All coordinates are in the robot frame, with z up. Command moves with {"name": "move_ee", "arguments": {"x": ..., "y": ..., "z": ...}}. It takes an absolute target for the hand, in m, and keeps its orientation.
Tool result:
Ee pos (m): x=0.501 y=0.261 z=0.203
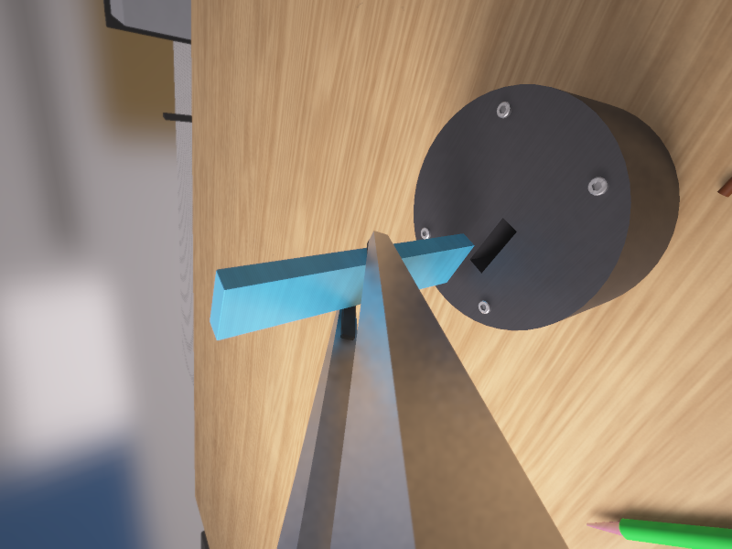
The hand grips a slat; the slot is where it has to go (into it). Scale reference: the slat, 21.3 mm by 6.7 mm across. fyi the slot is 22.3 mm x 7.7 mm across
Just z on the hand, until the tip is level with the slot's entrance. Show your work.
Now at x=0.501 y=0.261 z=0.203
Move by x=0.000 y=0.000 z=-0.006
x: 0.501 + 0.000 = 0.501
y: 0.261 + 0.000 = 0.261
z: 0.203 - 0.006 = 0.197
Answer: {"name": "move_ee", "arguments": {"x": 0.501, "y": 0.261, "z": 0.197}}
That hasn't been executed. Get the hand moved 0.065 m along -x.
{"name": "move_ee", "arguments": {"x": 0.436, "y": 0.261, "z": 0.203}}
